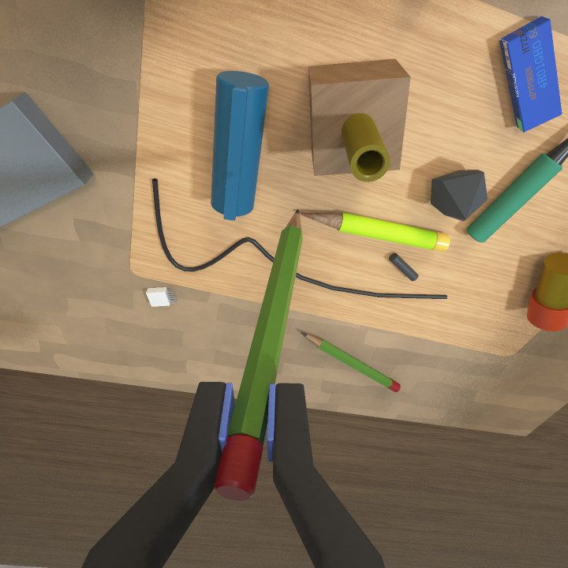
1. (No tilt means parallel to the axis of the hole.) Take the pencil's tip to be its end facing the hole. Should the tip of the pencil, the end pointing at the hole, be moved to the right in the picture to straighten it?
No

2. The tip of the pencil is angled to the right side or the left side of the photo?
It is angled to the right side.

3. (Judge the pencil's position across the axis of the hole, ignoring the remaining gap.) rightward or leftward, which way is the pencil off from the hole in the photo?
leftward

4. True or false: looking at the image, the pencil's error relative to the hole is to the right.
False

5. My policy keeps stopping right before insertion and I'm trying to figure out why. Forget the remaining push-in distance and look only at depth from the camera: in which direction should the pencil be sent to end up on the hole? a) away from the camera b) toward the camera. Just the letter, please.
b

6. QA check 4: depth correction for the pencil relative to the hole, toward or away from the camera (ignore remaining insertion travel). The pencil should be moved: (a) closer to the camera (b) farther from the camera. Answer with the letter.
a

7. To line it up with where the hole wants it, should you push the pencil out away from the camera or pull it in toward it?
Pull in
